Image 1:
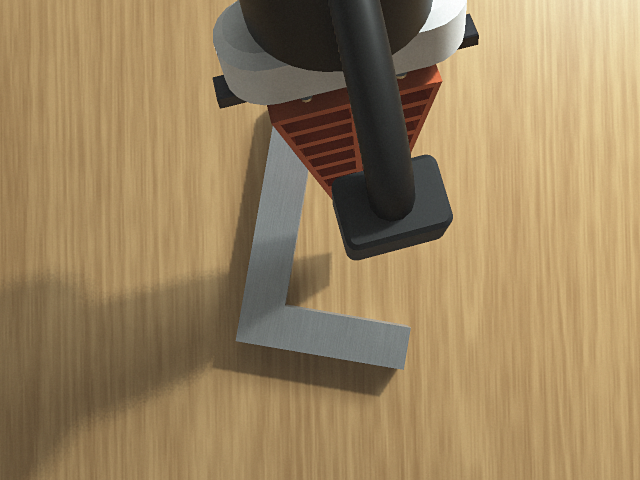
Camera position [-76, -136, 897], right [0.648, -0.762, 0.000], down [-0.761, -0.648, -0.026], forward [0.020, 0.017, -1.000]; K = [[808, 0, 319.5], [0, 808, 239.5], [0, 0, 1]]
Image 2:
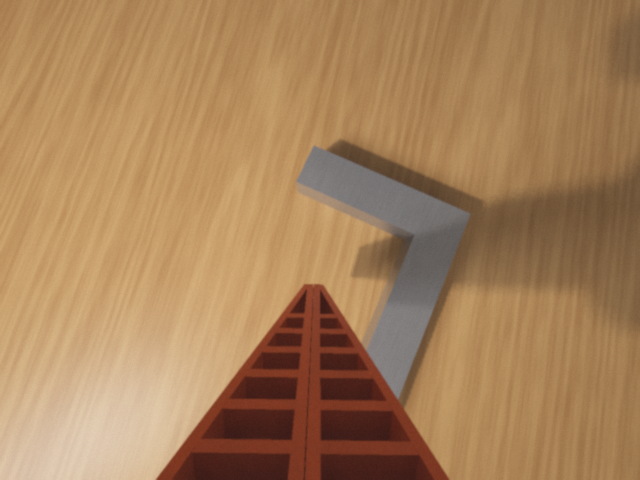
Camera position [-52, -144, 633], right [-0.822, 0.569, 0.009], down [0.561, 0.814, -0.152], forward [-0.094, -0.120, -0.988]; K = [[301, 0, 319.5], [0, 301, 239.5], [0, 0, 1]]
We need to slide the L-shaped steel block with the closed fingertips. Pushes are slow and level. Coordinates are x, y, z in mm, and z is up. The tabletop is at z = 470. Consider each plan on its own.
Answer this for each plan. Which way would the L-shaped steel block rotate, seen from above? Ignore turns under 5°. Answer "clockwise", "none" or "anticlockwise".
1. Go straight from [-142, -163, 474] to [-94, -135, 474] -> none
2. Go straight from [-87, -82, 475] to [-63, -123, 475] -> clockwise
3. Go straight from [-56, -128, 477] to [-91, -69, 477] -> anticlockwise
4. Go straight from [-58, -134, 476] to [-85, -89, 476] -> anticlockwise
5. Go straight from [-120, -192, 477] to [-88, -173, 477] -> anticlockwise
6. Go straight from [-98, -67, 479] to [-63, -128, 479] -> clockwise
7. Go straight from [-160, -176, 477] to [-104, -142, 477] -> none
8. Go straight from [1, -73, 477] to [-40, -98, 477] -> none
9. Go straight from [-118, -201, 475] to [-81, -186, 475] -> anticlockwise
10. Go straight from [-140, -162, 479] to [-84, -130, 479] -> none
